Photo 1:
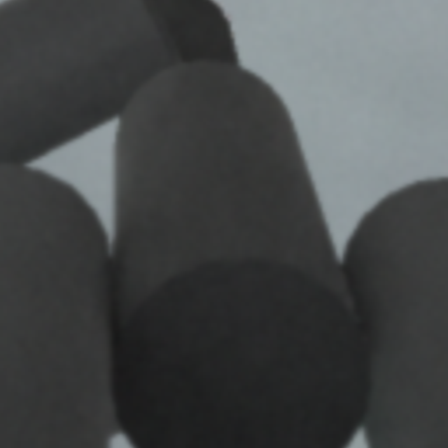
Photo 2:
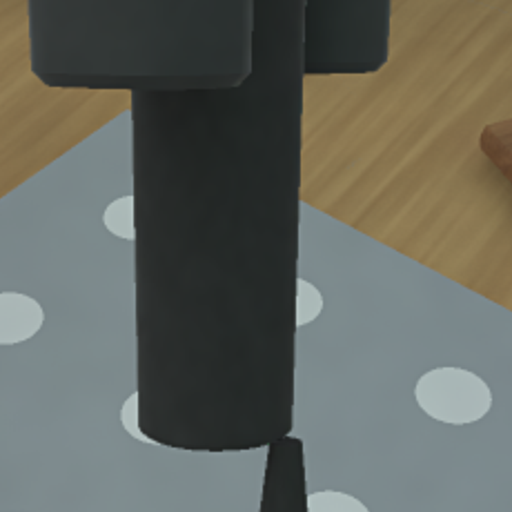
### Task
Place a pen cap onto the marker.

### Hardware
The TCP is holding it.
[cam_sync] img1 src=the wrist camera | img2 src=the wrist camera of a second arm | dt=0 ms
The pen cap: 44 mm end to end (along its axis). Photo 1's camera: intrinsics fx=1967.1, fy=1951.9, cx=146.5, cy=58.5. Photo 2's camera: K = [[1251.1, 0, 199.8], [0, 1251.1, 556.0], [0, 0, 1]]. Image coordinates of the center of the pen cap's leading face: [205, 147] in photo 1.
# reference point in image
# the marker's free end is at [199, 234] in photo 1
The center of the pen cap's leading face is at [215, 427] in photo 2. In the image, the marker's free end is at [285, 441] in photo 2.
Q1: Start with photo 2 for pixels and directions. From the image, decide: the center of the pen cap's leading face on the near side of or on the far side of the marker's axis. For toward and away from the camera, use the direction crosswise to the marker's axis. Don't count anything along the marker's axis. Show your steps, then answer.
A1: Photo 2: leading end at [215, 427], marker at [285, 441]
Photo 1: leading end at [205, 147], marker at [199, 234]
Let g be the gap along the axis, d the offset away from photo 2's camera, and s the offset to the right in photo 2
s ≈ -5.9 mm
In photo 2 it looks 1.0 mm out along the axis: 0.95 g + 0.31 d + 0.01 s = 1.0
In photo 1 it looks 1.2 mm across the axis (right is positive): 0.96 d + 0.29 s = 1.2
Solving: g = 0.1 mm, d = 3.0 mm
=> Far side
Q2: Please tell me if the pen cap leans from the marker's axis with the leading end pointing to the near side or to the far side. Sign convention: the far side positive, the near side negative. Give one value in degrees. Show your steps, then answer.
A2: If it were straight, the pen cap would be seen about 72° from end-on
It's seen about 72° from end-on
Its rear end leans 72 - 72 = 0°
=> 0
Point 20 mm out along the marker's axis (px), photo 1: [211, 332]
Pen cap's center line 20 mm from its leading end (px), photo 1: [218, 232]
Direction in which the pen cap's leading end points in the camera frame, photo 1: [-0.01, -0.22, 0.97]
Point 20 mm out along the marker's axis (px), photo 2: [292, 191]
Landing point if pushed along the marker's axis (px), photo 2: [215, 429]
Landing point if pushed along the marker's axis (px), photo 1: [205, 146]
